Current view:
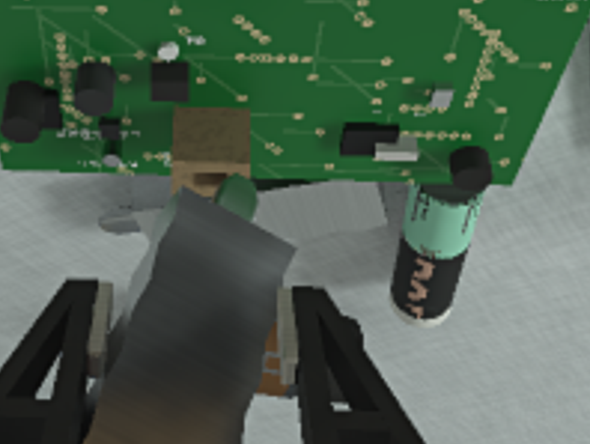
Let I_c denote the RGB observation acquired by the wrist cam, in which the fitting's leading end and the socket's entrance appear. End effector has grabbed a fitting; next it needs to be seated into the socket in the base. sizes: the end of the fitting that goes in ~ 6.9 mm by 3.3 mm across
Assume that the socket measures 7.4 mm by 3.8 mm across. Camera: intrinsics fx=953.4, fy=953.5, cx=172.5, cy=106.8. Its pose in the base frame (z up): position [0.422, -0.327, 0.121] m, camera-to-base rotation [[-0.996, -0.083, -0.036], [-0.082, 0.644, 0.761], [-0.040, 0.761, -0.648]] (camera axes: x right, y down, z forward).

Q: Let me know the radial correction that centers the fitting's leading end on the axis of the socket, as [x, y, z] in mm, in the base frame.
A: [4.1, 10.7, 0.0]
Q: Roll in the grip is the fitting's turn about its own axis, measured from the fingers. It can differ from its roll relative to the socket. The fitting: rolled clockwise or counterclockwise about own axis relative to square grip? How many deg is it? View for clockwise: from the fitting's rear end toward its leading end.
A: Hard to tell from this view: somewhere between 30 deg clockwise and 0 deg. I'd look again from closer, or from another side.
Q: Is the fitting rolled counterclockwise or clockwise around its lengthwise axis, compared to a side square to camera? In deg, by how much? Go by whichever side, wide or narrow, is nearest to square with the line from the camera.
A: Unclear from this view: probably between 24 deg clockwise and 5 deg counterclockwise. A closer look or another angle would help.
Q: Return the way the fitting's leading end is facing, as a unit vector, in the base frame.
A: [-0.26, 0.06, -0.96]
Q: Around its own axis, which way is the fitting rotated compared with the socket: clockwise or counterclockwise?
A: Clockwise
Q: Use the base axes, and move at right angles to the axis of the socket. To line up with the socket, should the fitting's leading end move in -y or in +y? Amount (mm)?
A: 10.7 mm +y
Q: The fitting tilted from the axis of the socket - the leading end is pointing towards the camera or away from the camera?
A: Away
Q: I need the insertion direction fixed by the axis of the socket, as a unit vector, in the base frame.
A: [0.00, 0.00, -1.00]
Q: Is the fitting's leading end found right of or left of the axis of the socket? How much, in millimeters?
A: 5.3 mm right
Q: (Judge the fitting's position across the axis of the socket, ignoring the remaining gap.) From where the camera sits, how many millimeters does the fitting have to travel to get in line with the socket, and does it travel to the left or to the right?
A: 5.3 mm, to the left
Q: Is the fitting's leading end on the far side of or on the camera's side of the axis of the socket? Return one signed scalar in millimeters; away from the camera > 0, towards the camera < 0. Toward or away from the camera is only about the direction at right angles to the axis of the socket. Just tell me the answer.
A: -10.2
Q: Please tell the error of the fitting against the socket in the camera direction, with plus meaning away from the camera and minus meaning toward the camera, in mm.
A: -10.2 mm
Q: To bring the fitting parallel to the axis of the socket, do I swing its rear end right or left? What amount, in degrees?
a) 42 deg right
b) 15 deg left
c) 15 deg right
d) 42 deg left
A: c
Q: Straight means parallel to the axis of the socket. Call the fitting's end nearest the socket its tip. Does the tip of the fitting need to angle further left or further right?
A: Further left
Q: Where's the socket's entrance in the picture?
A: [210, 179]
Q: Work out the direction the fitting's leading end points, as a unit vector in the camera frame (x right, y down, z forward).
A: [0.30, -0.67, 0.68]
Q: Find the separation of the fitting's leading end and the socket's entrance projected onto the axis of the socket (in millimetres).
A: 7.4
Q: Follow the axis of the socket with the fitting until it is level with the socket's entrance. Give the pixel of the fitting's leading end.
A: [242, 142]
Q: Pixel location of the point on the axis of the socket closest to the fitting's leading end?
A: [209, 215]
